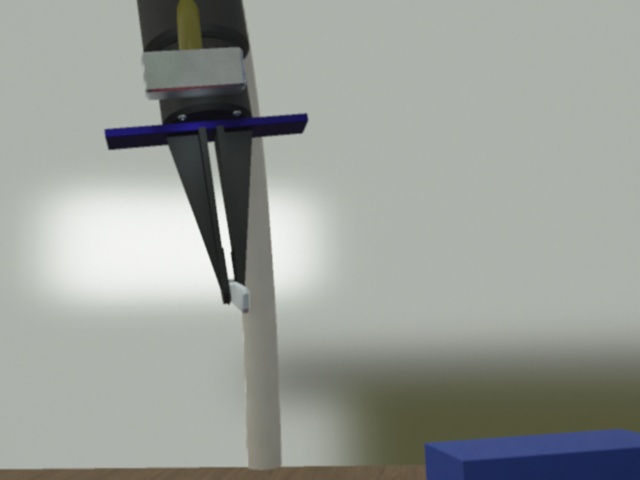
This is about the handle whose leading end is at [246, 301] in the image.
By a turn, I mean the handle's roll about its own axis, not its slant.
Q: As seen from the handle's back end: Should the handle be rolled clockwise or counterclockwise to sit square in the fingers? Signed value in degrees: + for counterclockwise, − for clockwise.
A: -7
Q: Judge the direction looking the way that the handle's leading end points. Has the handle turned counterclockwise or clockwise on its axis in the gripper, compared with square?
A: Counterclockwise
